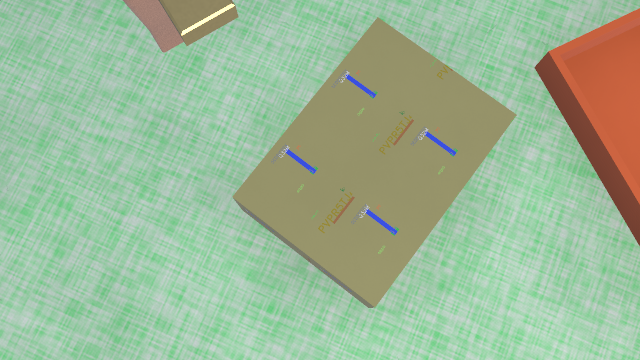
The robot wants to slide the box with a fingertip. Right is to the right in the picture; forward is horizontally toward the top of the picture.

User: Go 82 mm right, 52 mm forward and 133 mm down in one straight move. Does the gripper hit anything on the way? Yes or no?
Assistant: Yes
